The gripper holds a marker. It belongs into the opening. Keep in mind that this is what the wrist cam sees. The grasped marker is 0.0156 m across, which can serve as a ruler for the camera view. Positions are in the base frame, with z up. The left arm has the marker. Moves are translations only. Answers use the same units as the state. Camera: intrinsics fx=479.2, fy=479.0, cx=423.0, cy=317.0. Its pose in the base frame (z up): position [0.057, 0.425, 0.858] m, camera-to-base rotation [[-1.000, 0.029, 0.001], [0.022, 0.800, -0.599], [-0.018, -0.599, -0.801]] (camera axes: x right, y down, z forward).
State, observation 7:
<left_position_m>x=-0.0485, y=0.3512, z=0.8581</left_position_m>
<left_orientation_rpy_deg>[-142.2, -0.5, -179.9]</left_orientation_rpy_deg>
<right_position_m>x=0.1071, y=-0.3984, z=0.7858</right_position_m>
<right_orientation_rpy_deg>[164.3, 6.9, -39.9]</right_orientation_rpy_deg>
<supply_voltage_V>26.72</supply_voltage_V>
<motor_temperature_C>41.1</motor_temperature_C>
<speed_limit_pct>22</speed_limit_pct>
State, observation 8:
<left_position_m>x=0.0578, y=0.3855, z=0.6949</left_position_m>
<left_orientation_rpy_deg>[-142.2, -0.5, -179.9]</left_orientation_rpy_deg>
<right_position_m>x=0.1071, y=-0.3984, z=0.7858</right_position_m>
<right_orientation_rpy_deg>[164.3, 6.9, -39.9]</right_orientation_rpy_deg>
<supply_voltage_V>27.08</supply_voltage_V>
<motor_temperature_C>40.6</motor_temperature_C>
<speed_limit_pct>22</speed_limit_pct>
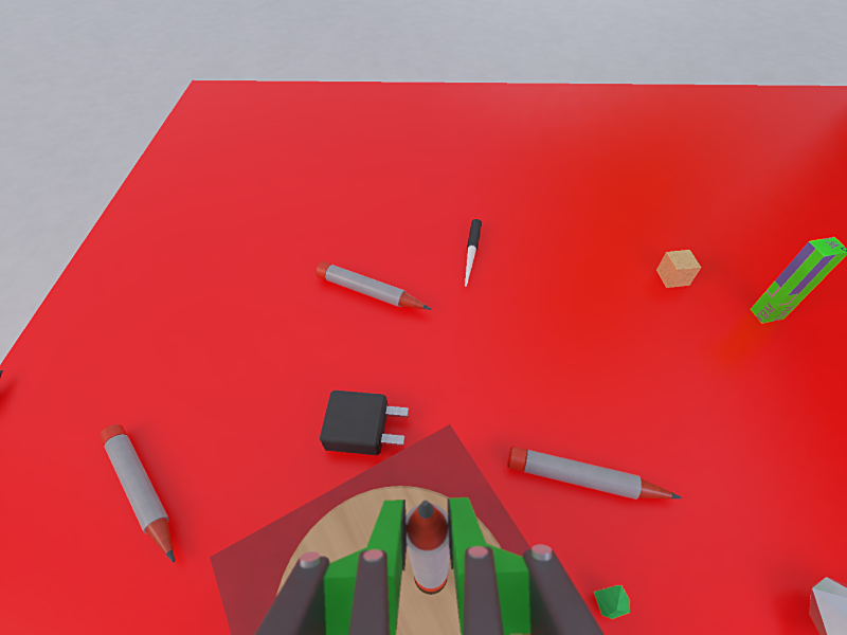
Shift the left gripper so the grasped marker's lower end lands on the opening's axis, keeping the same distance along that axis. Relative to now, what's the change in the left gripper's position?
x=0.0001, y=0.0001, z=0.0000
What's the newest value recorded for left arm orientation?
[-142.2, -0.5, -179.9]
